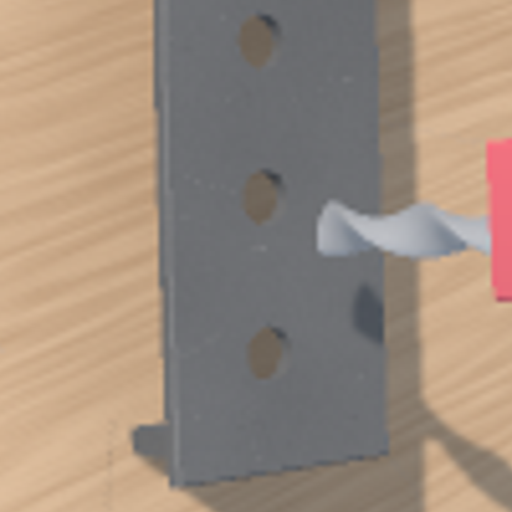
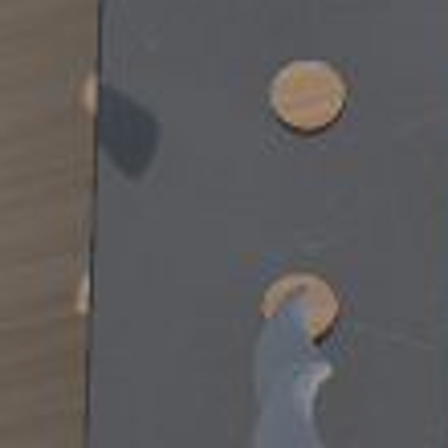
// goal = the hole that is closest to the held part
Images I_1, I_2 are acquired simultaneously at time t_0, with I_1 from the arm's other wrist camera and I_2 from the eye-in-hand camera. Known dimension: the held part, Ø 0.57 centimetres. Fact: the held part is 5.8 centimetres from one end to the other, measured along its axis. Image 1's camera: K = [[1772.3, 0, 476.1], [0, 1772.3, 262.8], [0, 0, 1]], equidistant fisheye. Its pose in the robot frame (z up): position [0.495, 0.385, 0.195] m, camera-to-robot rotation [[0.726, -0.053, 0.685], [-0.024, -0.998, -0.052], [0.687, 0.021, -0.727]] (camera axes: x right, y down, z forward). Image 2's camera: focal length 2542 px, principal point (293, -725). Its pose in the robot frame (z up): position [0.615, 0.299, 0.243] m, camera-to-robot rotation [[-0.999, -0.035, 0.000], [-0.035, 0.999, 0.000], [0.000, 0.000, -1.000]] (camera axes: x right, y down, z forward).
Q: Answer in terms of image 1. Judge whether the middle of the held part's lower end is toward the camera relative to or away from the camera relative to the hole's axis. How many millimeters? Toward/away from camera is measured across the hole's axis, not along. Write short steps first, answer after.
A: Image 1: leading end at (327, 228), hole at (265, 197)
Image 2: leading end at (293, 321), hole at (300, 312)
Let g be the gap along the axis, d the offset away from image 1's camera, and s the offset downward in image 1
s ≈ 3.3 mm
In image 1 it looks 6.6 mm out along the axis: 0.6 g + 0.8 d - 0.01 s = 6.6
In image 2 it looks -0.5 mm across the axis (right is positive): -1.0 d + 0.08 s = -0.5
Solving: g = 10.0 mm, d = 0.8 mm
Answer: away, 0.8 mm
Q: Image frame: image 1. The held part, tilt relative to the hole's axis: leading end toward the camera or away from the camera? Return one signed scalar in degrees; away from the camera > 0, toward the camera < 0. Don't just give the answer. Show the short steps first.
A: Leading end at (327, 228)
20 mm back along its center line: (455, 230)
If it were straight, that would be at (455, 230)
The difference has a component of 0.0 px away from the camera
At about 7.54 px/mm, that's 0.0 / 7.54 = 0.0 mm
Its back end leans asin(0.0 / 20) = 0° that way
Answer: 0
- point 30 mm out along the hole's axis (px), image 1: (449, 195)
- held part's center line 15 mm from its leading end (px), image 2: (293, 408)
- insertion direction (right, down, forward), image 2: [0.00, 0.00, 1.00]
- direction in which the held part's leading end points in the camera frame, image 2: [0.00, 0.00, 1.00]
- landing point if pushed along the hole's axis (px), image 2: (293, 270)
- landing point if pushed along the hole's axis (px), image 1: (270, 228)
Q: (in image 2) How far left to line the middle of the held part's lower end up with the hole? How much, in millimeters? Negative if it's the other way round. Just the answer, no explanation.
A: -0.5
